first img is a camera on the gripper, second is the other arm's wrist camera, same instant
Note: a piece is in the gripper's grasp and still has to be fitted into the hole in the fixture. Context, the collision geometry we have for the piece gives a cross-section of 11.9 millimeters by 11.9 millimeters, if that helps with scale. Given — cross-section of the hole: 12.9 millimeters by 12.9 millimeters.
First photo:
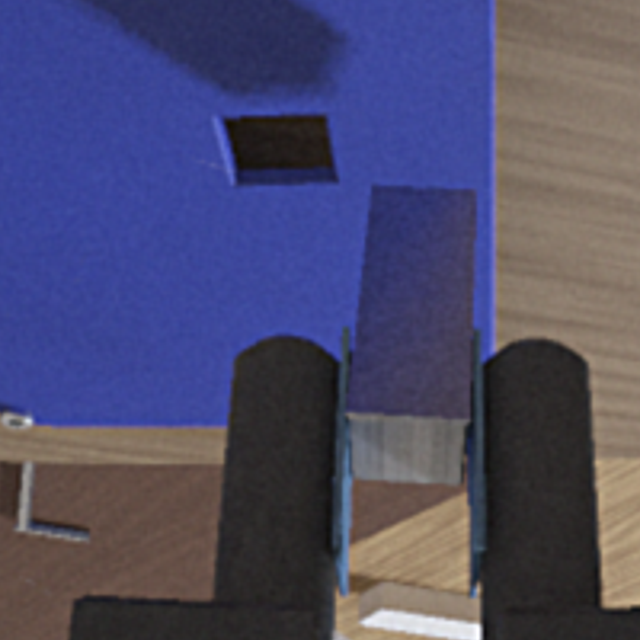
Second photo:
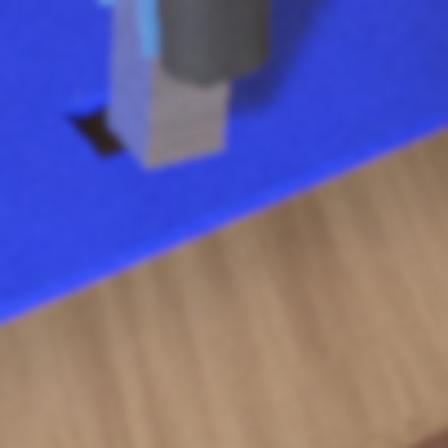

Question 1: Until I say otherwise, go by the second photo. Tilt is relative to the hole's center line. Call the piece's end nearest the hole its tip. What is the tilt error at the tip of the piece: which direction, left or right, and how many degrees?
Left, 6°
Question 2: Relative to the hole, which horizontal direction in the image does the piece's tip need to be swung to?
Right
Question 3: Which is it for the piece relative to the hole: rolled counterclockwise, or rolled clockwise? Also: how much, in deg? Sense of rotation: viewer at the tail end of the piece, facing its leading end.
Clockwise, 4°
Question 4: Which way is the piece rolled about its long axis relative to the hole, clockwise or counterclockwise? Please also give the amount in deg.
Clockwise, 4°
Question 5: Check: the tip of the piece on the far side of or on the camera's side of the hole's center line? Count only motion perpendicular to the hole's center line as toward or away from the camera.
Camera's side
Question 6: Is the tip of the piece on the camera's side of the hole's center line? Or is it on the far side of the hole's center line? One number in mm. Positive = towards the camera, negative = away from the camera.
+16.5
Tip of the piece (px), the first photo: [423, 220]
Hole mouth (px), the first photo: [277, 151]
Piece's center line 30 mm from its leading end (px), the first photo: [408, 437]
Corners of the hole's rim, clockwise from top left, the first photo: [216, 119], [324, 115], [336, 181], [234, 185]
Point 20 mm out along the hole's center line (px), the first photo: [264, 292]
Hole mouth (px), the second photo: [120, 118]
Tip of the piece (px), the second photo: [165, 139]
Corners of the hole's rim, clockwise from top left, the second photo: [61, 111], [136, 80], [179, 126], [103, 158]
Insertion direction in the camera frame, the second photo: [0.02, 0.77, 0.63]
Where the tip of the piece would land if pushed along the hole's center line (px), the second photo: [168, 189]
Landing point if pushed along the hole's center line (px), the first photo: [424, 156]
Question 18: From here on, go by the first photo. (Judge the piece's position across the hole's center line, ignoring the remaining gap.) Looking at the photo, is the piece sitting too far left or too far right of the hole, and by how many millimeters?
Too far right, 17.7 mm
